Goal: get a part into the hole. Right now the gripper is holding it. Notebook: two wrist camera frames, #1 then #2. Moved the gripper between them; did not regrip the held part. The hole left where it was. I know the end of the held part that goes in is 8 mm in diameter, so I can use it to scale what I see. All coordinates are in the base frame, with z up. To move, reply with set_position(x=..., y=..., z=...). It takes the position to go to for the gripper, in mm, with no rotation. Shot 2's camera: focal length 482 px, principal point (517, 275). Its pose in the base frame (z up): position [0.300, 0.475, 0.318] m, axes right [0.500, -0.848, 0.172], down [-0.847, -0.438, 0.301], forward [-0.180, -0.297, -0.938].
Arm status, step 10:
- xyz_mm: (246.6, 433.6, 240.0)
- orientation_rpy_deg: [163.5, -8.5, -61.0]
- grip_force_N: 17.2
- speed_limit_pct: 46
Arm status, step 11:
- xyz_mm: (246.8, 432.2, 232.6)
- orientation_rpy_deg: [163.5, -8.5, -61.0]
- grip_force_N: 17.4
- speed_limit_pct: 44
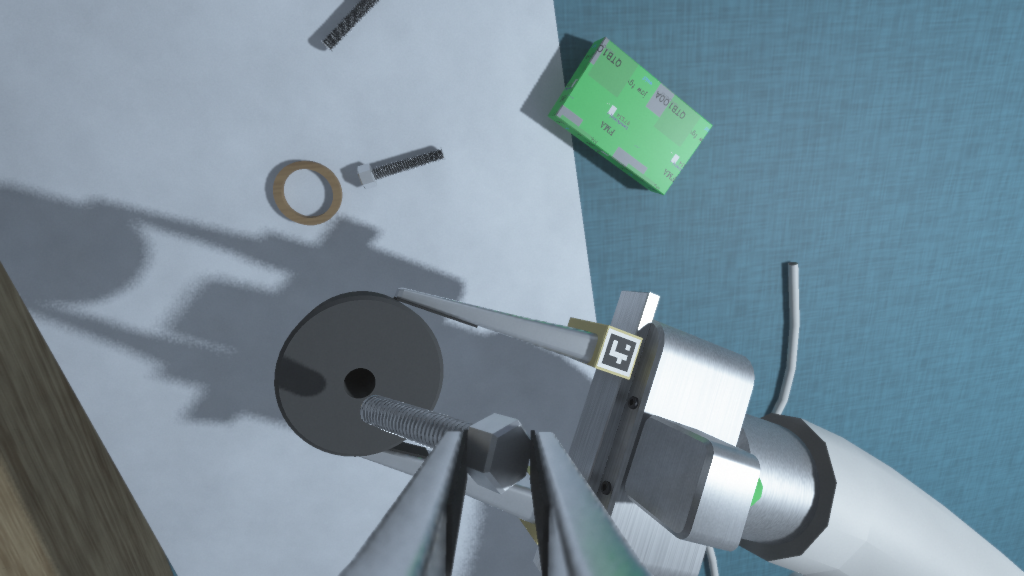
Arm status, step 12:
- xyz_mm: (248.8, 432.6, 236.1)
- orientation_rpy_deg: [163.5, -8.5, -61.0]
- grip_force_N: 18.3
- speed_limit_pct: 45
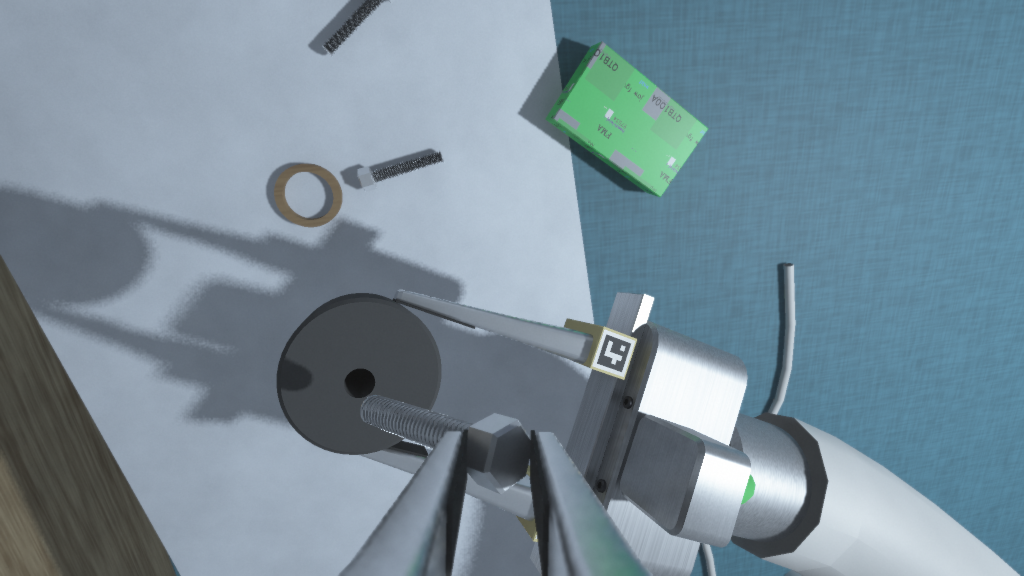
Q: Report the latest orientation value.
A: [163.5, -8.5, -61.0]

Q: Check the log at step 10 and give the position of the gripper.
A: (246.6, 433.6, 240.0)

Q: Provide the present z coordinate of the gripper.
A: 236.1
